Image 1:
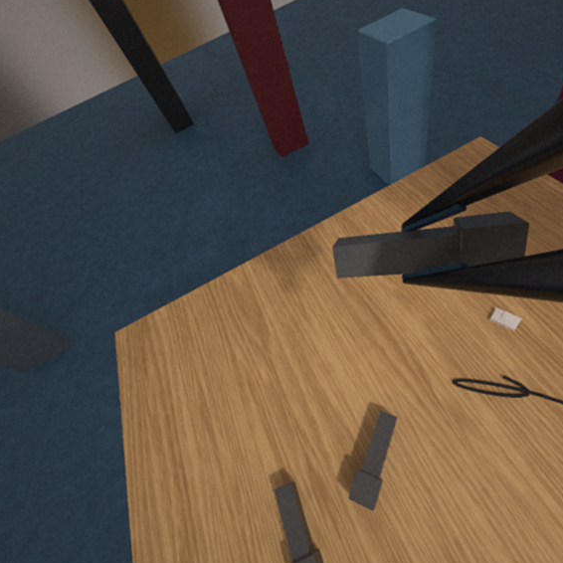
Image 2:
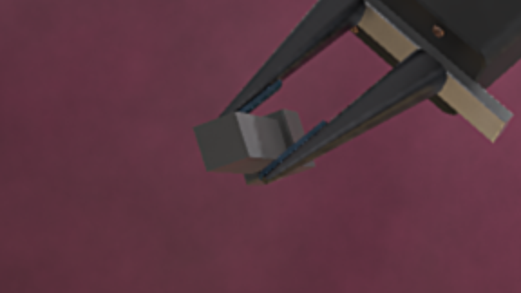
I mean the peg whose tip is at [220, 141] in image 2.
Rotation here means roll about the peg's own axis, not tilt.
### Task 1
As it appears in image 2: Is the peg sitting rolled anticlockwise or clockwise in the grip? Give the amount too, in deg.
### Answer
29 degrees clockwise
